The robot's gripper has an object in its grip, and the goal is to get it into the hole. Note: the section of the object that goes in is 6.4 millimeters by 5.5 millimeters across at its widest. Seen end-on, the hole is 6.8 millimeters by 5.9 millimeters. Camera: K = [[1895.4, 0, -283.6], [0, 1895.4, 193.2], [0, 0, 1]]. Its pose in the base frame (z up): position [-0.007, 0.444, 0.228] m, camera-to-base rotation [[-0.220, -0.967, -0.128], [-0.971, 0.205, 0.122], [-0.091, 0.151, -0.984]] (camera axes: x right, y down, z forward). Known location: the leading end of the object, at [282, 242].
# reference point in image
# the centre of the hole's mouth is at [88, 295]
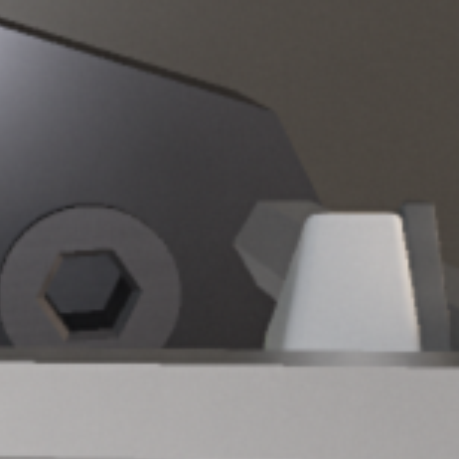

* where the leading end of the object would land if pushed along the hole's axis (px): [227, 194]

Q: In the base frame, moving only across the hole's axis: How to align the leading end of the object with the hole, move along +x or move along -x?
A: -x

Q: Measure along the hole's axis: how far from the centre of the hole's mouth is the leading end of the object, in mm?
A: Can't tell exactly when looking along the axis: probably 14 to 30 mm. A side view would help.
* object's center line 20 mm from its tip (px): [344, 280]
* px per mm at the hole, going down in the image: 12.8

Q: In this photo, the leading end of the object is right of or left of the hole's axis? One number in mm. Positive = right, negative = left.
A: 10.1

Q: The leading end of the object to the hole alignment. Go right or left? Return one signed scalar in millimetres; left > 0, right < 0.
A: 10.1

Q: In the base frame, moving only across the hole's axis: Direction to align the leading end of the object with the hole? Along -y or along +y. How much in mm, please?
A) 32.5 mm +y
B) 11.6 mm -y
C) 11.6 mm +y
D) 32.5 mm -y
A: C
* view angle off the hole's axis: 13 deg

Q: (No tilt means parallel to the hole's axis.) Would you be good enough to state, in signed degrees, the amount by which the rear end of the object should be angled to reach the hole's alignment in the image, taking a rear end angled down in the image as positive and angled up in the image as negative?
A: +4°

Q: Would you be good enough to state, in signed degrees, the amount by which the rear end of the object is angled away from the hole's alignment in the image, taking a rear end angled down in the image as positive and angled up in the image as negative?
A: -4°

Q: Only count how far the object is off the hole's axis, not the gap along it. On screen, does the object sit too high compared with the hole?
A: Yes

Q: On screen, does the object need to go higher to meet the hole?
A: No

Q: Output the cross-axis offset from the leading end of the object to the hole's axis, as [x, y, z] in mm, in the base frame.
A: [-5.6, 11.6, 0.0]
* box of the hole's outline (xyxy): [47, 256, 131, 333]

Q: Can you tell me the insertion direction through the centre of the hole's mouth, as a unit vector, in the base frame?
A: [0.00, 0.00, -1.00]
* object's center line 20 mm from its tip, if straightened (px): [356, 307]

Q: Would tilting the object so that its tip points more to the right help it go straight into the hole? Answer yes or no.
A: no

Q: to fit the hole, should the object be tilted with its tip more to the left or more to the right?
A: left
